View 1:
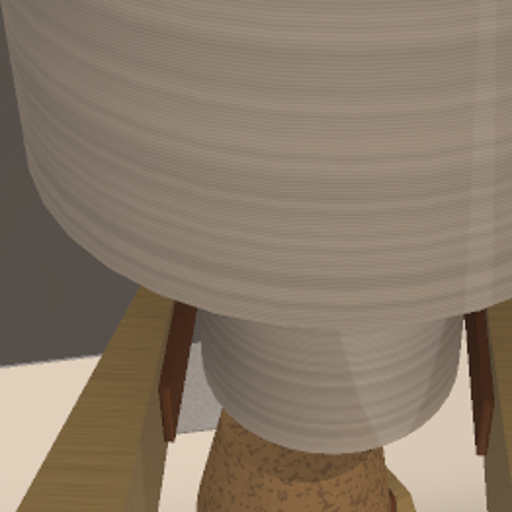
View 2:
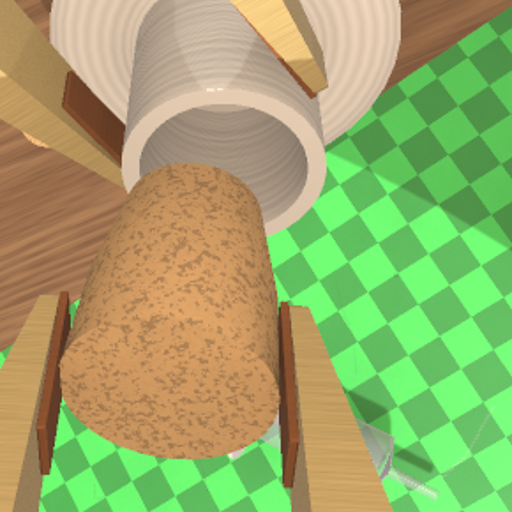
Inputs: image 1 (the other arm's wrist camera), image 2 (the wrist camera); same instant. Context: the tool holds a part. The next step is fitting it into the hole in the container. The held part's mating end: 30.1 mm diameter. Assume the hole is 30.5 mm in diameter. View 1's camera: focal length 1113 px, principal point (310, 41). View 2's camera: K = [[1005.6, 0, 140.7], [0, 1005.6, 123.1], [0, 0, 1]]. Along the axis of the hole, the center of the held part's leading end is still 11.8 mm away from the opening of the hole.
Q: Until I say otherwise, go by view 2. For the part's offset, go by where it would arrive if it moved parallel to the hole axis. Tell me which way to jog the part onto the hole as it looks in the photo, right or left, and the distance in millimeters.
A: Right, 5 millimeters

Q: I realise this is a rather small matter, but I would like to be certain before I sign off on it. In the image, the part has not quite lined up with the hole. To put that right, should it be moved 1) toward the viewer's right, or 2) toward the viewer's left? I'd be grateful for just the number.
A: 1

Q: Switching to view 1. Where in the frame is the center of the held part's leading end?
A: (301, 416)

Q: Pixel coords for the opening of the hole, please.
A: (330, 345)

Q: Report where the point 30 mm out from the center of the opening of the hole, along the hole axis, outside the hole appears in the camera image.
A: (328, 478)

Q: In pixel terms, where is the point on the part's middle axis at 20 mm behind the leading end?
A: (293, 506)

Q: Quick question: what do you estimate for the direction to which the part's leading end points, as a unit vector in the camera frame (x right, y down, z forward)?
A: [0.06, -0.87, -0.49]

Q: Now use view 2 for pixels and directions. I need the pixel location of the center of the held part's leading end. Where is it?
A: (193, 215)

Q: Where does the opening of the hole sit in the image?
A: (223, 171)

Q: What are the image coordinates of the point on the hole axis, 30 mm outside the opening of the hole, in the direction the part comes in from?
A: (222, 295)

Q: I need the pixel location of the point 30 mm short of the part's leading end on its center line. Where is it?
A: (173, 352)

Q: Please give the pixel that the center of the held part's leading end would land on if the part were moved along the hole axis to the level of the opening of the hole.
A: (195, 170)

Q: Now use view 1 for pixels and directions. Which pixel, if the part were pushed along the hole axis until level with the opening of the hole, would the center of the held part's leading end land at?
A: (300, 360)

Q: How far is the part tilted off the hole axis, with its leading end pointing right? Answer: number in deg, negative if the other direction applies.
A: 3.5

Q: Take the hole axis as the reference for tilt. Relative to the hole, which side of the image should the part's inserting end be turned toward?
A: Left

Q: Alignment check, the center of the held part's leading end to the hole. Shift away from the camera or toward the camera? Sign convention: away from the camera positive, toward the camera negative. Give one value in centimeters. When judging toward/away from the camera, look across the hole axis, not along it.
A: 0.3
